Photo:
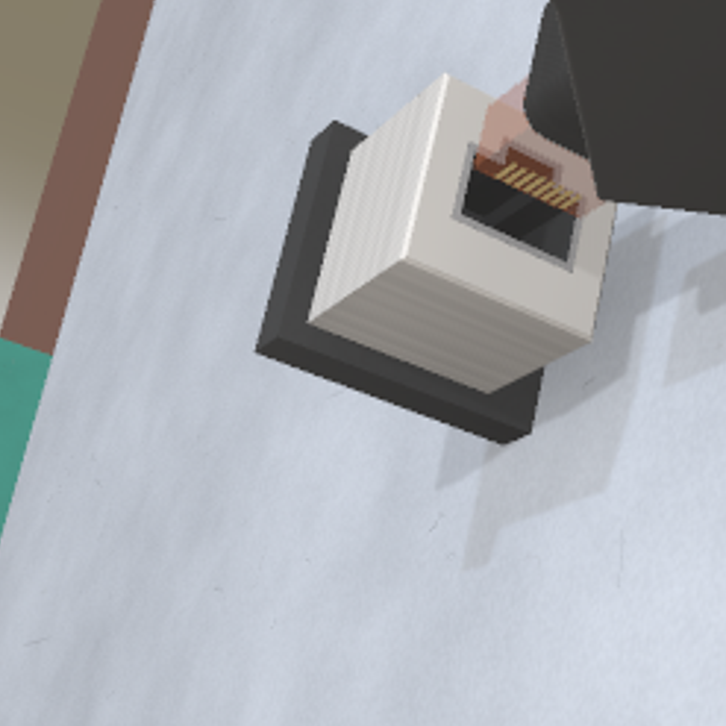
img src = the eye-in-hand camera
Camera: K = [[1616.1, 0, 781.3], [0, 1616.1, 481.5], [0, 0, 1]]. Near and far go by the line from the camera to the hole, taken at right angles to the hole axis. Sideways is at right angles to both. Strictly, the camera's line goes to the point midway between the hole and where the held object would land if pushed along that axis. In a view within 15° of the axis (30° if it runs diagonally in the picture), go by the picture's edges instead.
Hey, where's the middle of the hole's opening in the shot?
[521, 207]
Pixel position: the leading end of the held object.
[533, 164]
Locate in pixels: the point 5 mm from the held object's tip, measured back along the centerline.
[560, 145]
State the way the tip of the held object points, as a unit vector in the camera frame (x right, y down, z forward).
[-0.62, 0.20, 0.76]
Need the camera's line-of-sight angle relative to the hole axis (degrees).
36
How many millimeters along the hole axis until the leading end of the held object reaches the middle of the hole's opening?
6.8 mm
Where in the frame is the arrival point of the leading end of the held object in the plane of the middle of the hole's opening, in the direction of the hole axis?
[498, 188]
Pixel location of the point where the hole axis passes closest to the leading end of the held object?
[556, 184]
